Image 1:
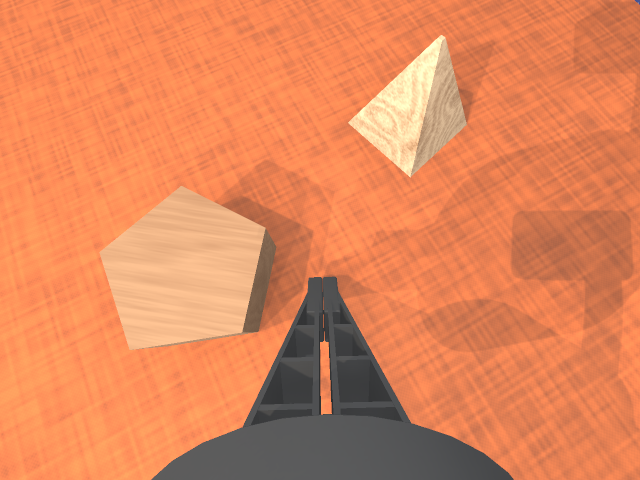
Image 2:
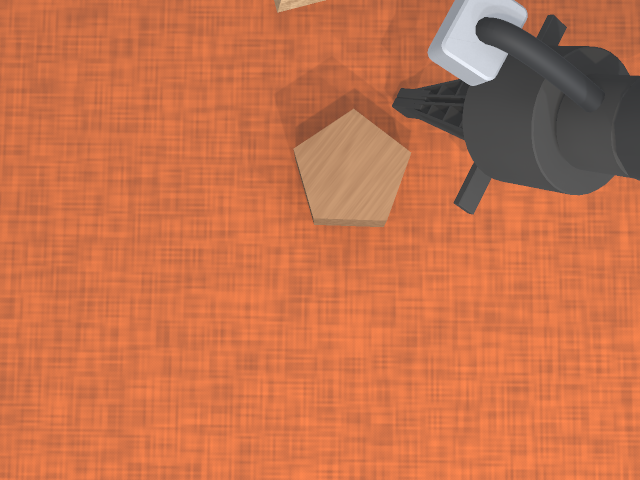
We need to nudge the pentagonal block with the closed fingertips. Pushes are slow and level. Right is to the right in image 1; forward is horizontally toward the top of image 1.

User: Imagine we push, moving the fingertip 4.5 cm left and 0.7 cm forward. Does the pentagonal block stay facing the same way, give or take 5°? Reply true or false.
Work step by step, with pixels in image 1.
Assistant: The push goes from (322, 290) to (242, 278).
In image 1, it goes mostly left.
The center of mass is at (198, 272). Projected to the push's height, it's at (206, 276).
The push's line passes through the center of mass.
Pushing left, through the center of mass, slides it with almost no turn.
Answer: true

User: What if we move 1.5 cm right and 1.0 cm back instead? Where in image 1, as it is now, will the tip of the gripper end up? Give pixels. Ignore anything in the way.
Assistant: (350, 309)

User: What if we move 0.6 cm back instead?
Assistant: (322, 300)
